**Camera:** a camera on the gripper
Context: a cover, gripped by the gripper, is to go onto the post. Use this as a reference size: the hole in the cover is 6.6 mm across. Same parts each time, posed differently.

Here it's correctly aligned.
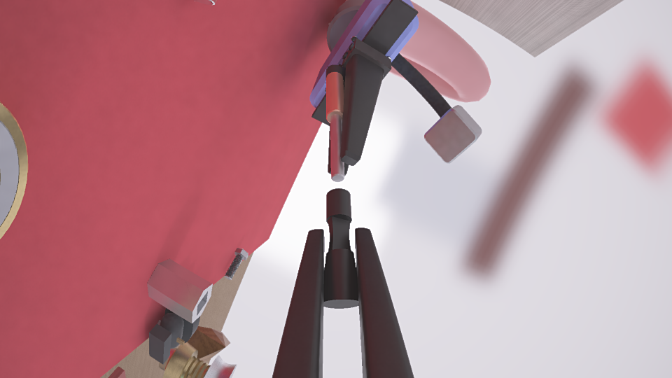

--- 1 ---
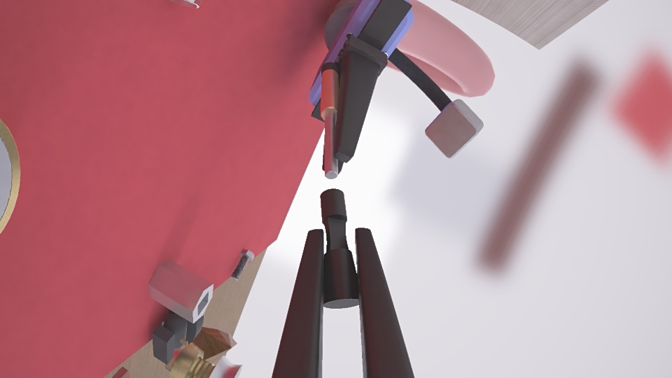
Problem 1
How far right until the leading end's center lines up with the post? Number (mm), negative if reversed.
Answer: 0

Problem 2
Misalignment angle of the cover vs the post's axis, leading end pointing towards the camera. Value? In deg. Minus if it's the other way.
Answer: 0
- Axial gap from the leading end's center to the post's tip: 9 mm

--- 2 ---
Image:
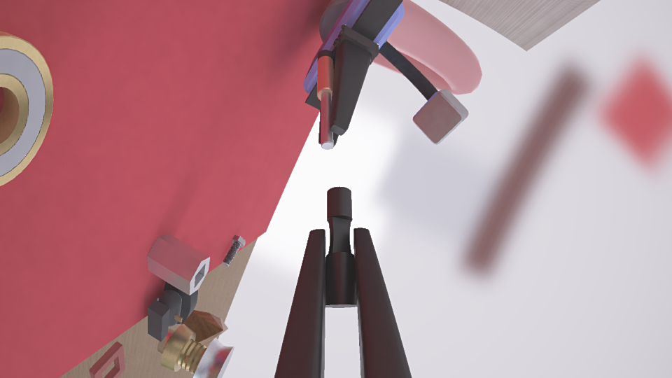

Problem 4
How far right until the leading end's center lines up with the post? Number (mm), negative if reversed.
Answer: -5

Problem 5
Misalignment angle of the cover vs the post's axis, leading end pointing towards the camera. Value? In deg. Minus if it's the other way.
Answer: 8
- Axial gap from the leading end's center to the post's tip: 28 mm

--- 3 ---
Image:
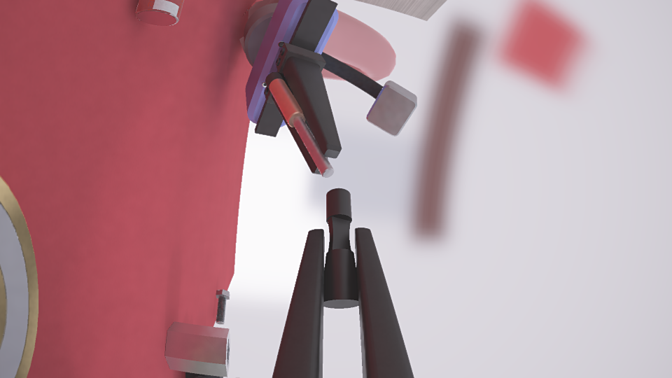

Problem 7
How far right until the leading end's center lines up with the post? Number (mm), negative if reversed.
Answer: 1
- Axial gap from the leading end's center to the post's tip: 12 mm

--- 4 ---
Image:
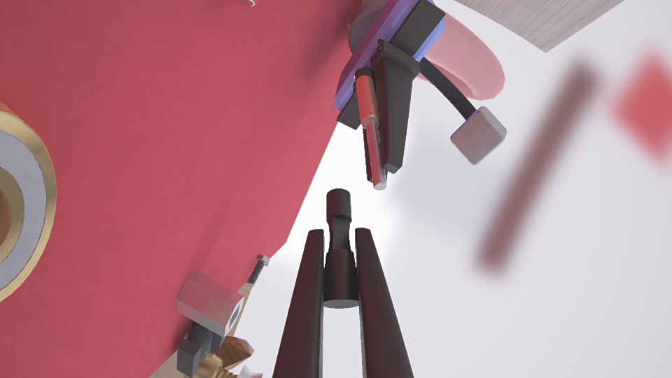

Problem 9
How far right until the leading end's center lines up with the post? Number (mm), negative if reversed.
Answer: 18

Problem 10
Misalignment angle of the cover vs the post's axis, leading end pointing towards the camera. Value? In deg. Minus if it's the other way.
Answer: 0
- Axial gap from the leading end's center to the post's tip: 3 mm

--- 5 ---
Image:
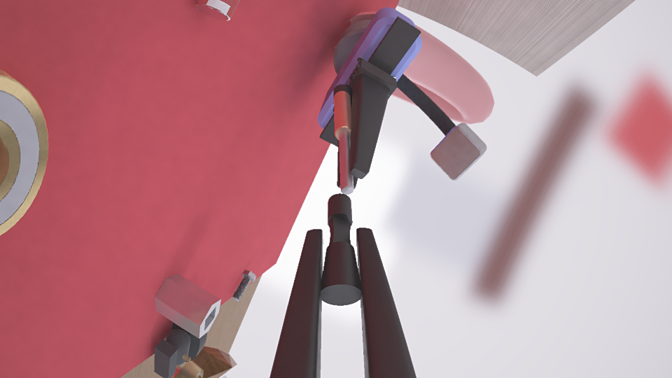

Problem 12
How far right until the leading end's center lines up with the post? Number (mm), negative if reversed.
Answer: 4

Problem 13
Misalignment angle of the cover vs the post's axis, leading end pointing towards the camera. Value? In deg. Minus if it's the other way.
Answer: -10
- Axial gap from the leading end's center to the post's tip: 6 mm

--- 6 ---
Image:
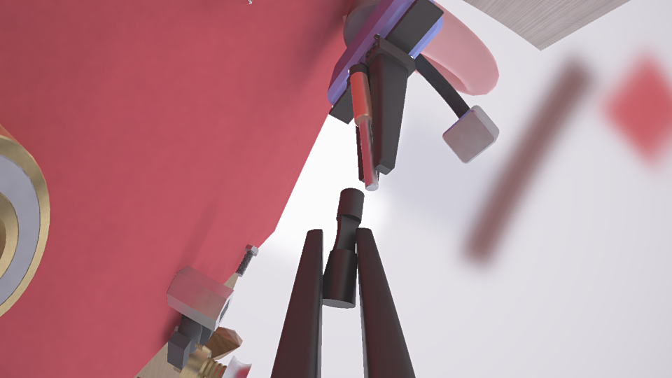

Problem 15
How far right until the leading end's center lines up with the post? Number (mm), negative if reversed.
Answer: 9

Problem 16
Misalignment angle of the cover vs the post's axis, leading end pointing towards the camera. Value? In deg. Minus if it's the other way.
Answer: -2
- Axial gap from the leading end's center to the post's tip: 3 mm

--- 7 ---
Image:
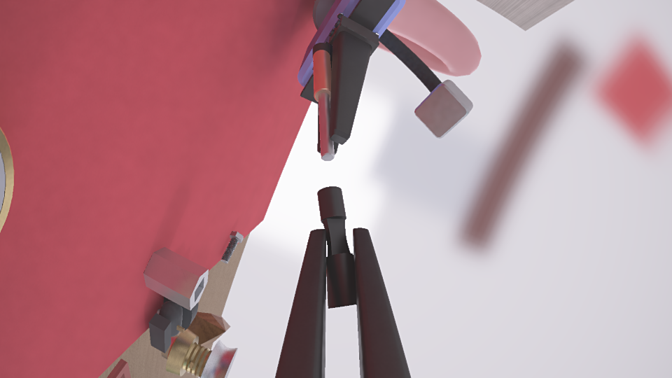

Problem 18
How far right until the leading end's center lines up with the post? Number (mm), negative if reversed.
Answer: 0

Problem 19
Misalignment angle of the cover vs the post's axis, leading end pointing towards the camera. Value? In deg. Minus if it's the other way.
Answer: 8
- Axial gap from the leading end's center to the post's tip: 16 mm
